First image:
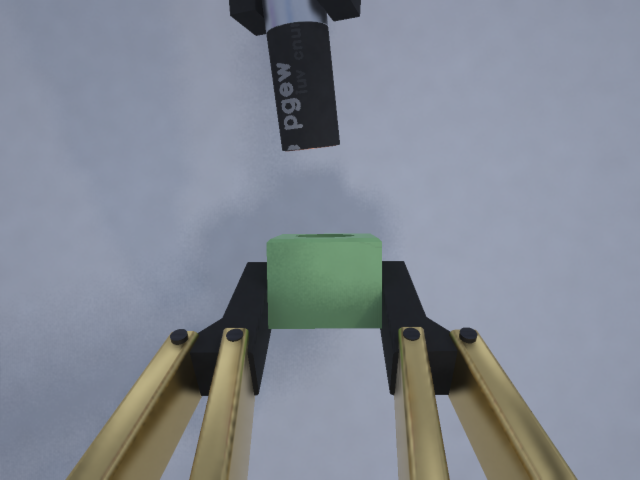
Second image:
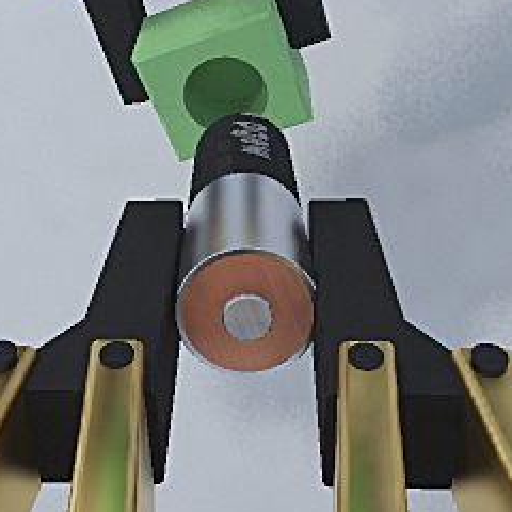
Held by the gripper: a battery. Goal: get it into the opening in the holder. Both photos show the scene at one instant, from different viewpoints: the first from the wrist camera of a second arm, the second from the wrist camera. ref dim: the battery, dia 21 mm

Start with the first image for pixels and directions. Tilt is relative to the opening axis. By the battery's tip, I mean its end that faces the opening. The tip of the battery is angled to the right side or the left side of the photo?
It is angled to the right side.
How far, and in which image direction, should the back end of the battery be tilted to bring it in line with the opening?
6° to the right
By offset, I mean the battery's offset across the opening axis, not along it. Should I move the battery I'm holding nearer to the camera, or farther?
I should move it nearer.
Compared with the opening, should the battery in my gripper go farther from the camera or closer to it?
It should go closer to the camera.
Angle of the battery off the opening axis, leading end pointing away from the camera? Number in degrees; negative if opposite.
10
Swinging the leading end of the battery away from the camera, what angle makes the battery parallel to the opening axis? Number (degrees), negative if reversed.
-10
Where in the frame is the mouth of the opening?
(325, 235)
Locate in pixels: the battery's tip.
(311, 148)
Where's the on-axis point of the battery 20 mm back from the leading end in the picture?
(304, 89)
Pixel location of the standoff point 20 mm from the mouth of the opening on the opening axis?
(324, 180)
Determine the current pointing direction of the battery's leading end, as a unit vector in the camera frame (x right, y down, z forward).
[0.11, 0.96, 0.25]
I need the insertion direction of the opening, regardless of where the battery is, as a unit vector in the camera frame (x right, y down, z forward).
[0.01, 1.00, 0.07]
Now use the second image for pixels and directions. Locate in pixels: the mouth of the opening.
(225, 95)
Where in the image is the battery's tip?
(242, 158)
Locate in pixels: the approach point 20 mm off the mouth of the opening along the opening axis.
(222, 134)
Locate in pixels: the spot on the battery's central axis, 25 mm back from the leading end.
(243, 199)
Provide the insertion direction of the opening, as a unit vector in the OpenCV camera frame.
[0.05, -0.50, 0.86]
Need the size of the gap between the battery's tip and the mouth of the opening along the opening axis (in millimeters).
31.5 mm
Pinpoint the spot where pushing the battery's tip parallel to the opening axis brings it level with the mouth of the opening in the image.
(244, 95)
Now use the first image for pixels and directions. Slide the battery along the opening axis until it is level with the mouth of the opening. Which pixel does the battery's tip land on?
(312, 235)
